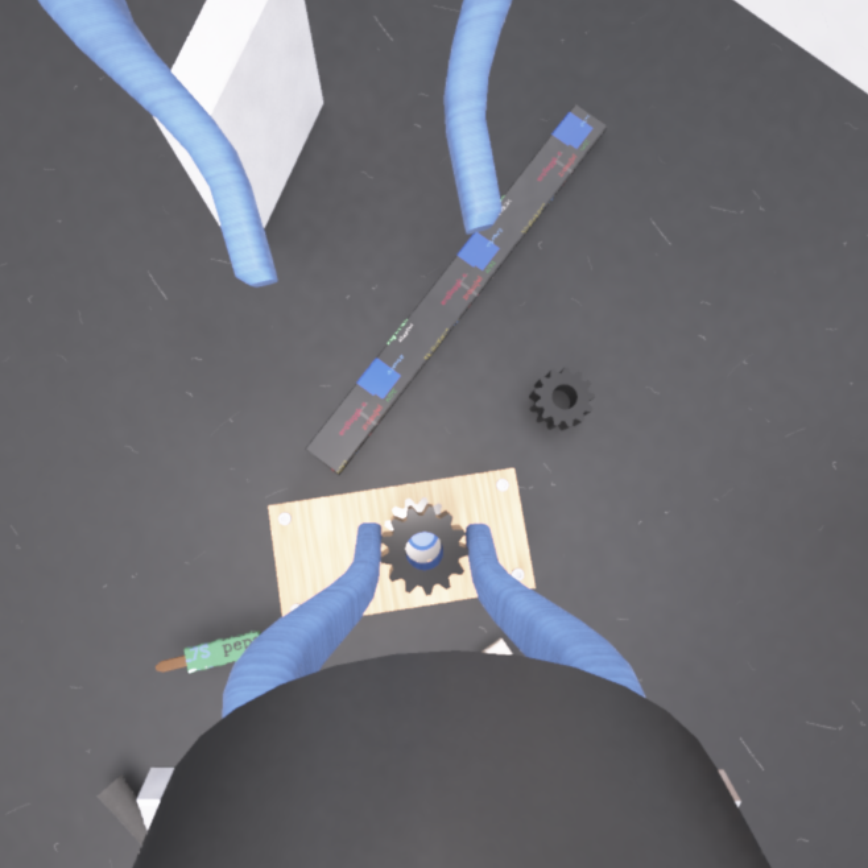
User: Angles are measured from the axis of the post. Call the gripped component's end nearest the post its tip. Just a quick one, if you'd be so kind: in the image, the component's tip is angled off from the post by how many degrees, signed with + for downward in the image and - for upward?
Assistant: -7°
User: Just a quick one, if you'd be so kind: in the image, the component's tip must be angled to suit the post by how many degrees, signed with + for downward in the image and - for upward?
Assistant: +7°
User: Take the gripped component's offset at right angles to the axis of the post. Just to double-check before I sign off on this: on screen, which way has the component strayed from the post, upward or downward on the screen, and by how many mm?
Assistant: Downward, 3 mm
